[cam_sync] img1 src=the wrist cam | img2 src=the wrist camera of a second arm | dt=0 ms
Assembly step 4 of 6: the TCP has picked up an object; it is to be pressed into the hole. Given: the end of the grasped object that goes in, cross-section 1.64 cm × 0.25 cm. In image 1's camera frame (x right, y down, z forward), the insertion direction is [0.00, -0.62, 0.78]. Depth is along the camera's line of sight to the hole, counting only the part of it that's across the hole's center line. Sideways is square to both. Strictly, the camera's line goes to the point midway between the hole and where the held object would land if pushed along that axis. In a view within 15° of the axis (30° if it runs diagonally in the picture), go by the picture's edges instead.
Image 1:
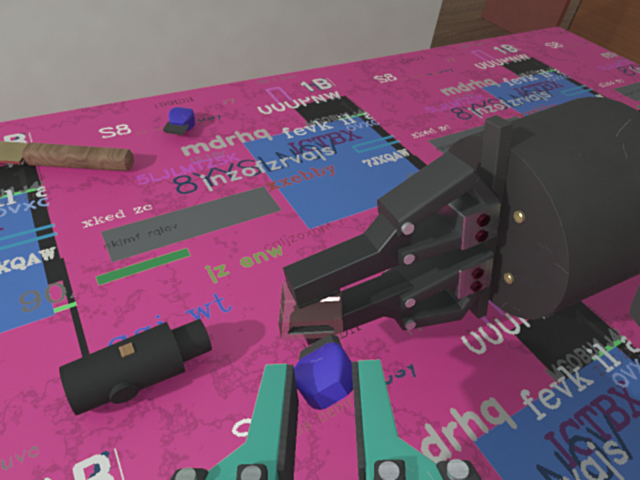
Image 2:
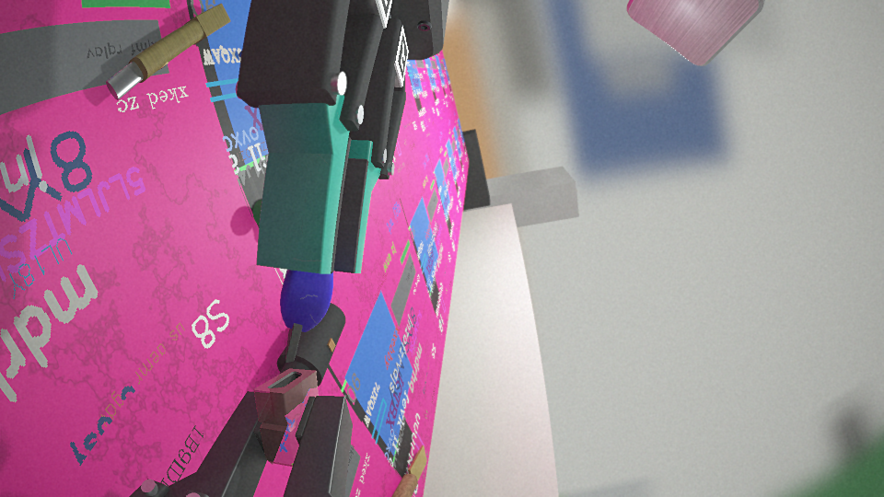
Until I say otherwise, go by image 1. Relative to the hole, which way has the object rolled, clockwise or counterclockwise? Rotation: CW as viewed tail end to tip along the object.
counterclockwise
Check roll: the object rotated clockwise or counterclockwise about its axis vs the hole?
counterclockwise
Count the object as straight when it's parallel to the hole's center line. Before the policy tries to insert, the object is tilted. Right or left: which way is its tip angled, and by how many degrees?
Left, 7 degrees
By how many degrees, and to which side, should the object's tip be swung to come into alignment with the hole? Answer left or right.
7 degrees, right
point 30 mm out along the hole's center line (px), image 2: (280, 279)
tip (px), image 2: (290, 349)
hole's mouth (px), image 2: (287, 379)
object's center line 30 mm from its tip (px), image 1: (329, 392)
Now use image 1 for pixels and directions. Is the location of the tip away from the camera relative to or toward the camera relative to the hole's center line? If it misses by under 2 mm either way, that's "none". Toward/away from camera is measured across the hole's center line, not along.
toward
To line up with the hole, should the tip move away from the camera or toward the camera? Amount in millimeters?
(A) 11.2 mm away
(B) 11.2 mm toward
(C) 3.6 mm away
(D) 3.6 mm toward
C
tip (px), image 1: (316, 344)
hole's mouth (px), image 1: (311, 329)
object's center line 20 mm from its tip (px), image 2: (306, 285)
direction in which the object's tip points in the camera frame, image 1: [-0.13, -0.26, 0.96]
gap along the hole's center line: 10.1 mm
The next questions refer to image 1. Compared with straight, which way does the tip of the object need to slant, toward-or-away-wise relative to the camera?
Toward the camera
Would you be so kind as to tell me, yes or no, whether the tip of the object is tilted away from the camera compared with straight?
Yes
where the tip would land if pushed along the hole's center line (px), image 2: (293, 382)
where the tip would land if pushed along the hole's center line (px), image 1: (316, 323)
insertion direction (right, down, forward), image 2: [0.03, 1.00, -0.07]
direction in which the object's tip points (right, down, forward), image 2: [-0.35, 0.93, 0.11]
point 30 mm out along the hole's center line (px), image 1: (309, 400)
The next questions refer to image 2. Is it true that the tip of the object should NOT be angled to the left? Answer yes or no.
yes
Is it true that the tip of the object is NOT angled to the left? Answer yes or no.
no
